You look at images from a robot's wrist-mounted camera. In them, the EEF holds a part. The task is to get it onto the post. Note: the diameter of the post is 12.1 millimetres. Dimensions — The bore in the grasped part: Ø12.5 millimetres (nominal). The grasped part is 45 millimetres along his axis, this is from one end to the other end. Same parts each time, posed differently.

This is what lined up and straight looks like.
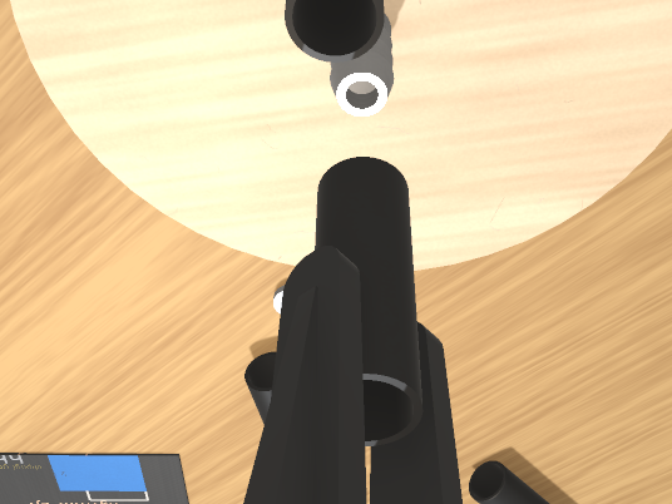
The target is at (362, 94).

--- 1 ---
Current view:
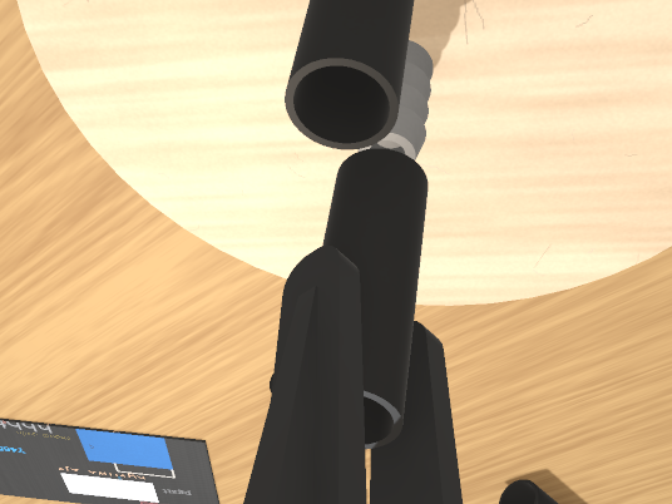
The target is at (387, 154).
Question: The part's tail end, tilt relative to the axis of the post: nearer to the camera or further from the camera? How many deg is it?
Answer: 0°
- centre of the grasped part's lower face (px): (382, 182)
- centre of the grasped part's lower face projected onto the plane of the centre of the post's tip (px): (386, 154)

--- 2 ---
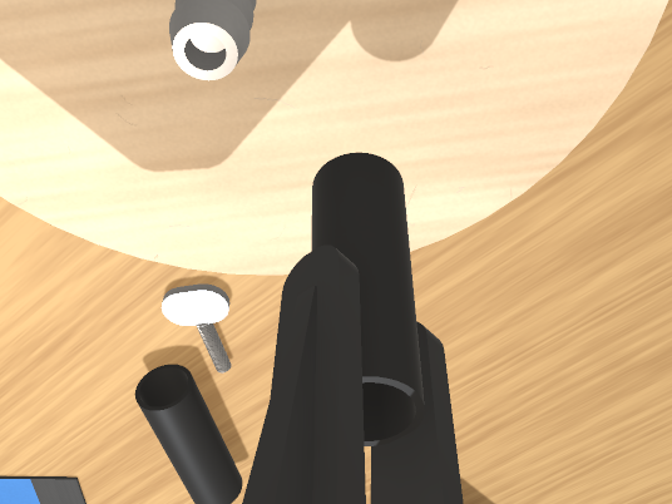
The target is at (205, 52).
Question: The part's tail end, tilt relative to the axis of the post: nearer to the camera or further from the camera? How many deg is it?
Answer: further, 1°
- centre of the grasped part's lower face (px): (358, 188)
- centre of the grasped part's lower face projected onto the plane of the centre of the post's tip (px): (358, 181)

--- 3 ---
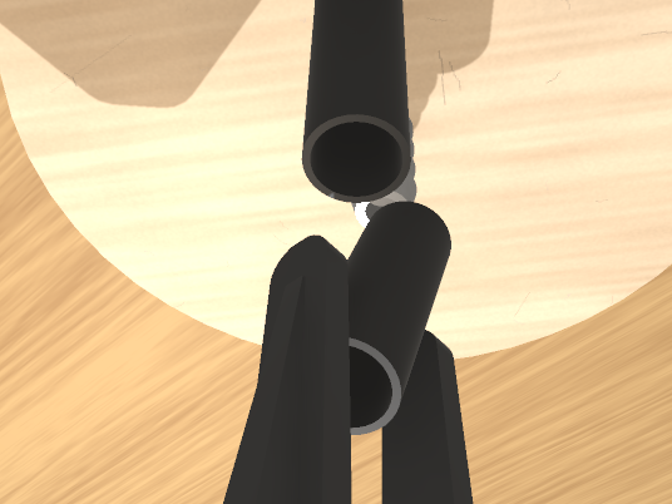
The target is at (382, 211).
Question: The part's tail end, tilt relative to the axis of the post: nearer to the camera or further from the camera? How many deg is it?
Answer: nearer, 17°
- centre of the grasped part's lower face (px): (407, 241)
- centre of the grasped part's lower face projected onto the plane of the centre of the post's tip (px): (406, 217)

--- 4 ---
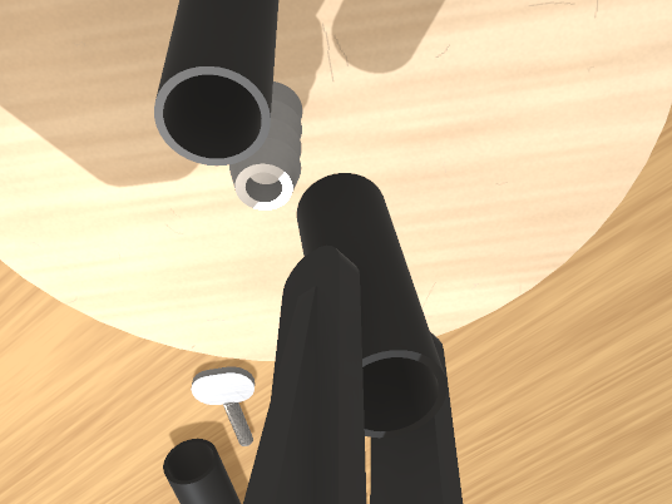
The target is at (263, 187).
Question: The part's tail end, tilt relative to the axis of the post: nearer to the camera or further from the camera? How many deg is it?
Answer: nearer, 7°
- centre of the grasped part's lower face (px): (341, 211)
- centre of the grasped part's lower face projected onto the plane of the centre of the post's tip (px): (340, 200)

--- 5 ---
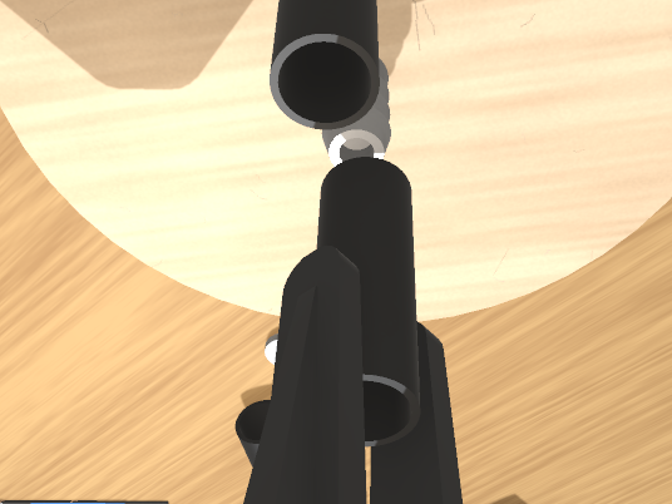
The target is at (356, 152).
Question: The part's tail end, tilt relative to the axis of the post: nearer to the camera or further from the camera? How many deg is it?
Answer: 0°
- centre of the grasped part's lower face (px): (366, 192)
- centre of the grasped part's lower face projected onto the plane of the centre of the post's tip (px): (365, 153)

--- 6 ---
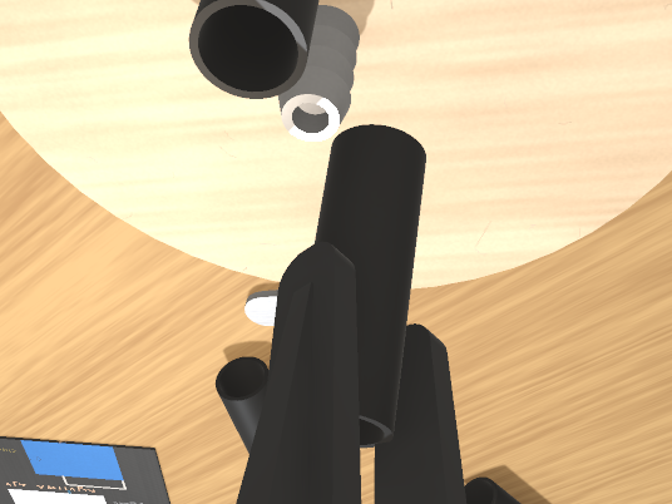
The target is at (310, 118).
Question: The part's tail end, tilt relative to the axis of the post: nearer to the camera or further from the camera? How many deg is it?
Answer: further, 15°
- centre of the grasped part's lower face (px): (378, 152)
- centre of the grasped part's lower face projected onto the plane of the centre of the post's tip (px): (381, 122)

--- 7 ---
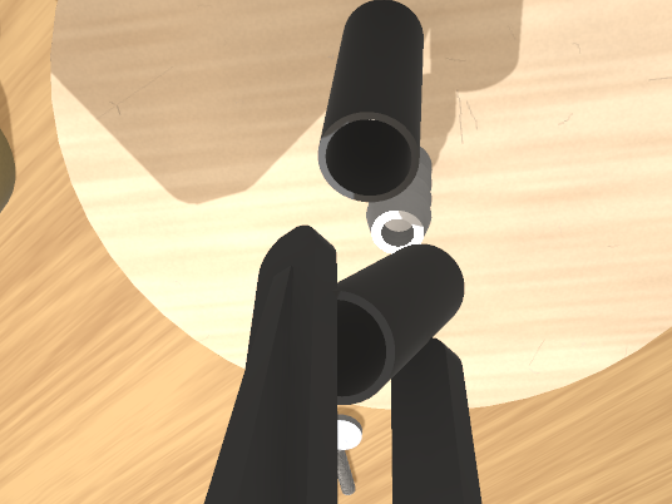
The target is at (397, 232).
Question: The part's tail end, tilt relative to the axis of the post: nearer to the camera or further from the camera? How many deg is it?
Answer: nearer, 26°
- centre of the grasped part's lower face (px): (422, 286)
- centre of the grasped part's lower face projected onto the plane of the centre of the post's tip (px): (423, 244)
